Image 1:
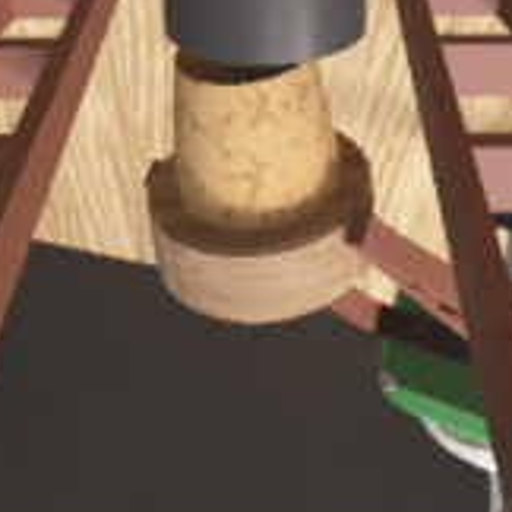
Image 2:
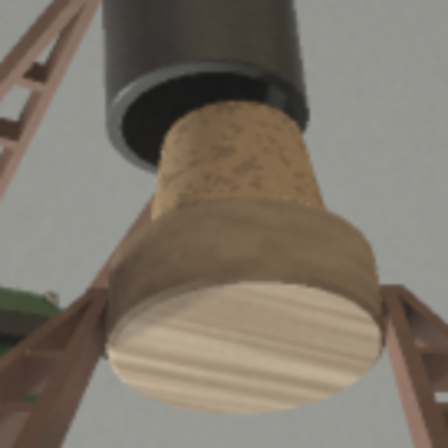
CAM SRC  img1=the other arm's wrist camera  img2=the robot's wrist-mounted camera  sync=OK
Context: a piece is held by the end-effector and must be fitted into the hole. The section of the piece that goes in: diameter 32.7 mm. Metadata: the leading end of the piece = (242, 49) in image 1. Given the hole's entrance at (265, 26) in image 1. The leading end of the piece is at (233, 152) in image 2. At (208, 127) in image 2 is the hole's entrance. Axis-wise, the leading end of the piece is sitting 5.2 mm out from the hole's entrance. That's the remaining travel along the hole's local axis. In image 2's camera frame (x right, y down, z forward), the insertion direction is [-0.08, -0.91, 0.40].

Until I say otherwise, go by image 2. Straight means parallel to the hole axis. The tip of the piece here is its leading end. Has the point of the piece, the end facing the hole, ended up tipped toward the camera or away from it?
Away from it
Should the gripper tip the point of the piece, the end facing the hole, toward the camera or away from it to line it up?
Toward the camera
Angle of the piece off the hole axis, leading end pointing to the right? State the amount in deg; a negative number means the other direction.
1
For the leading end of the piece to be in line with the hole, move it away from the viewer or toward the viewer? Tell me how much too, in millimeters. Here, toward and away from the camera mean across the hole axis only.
1 mm toward
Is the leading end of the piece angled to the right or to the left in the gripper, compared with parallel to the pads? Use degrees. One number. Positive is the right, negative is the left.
-4
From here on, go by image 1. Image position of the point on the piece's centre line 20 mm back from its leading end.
(254, 139)
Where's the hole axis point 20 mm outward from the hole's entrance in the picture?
(266, 123)
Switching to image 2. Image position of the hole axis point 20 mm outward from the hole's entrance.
(215, 218)
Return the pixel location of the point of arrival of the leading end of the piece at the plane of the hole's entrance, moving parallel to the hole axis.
(231, 129)
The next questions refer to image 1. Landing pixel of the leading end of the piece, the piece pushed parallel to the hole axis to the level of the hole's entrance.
(242, 23)
